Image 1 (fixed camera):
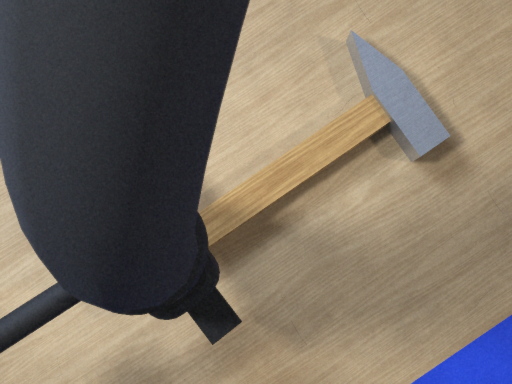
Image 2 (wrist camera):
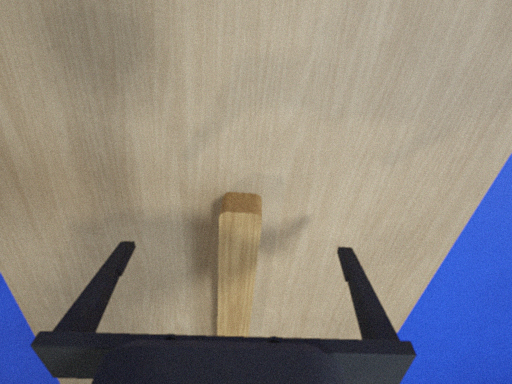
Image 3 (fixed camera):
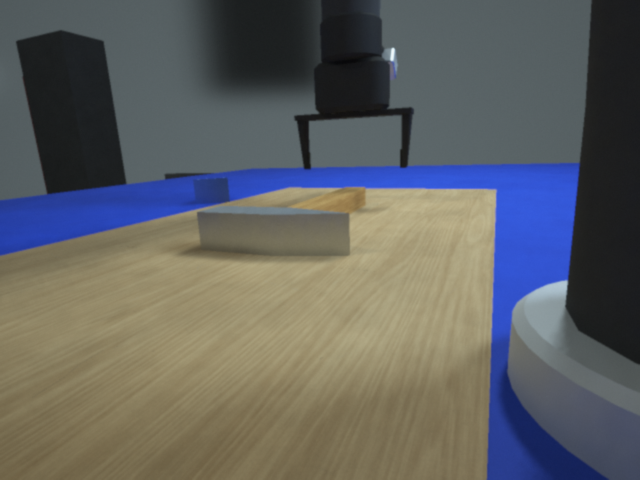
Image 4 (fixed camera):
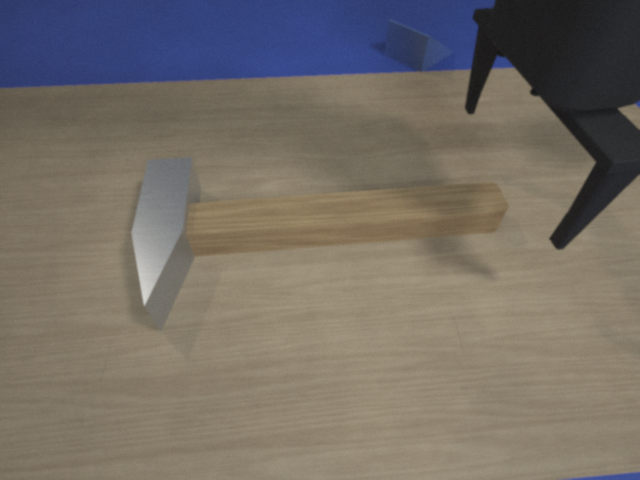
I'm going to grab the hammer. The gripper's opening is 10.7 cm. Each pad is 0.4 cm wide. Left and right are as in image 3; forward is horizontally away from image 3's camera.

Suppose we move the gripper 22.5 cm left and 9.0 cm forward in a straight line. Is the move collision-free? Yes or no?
Yes
